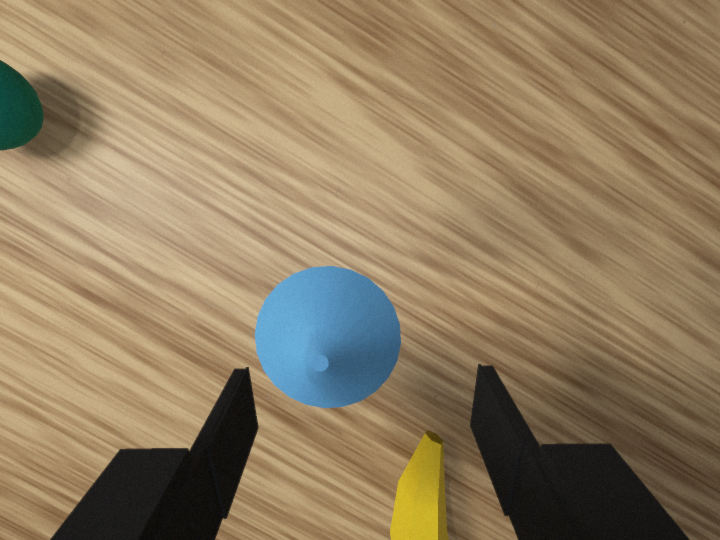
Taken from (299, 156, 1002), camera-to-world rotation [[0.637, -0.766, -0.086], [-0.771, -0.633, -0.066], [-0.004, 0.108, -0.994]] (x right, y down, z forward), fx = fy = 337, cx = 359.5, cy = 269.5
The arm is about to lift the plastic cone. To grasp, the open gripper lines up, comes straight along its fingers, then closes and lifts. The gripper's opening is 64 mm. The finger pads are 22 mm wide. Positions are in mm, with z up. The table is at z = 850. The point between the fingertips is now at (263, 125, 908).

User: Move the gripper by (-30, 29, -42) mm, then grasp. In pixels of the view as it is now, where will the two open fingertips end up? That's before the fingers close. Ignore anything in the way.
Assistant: (186, 359) and (340, 357)

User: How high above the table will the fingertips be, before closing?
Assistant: 17 mm

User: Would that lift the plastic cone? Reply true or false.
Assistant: false
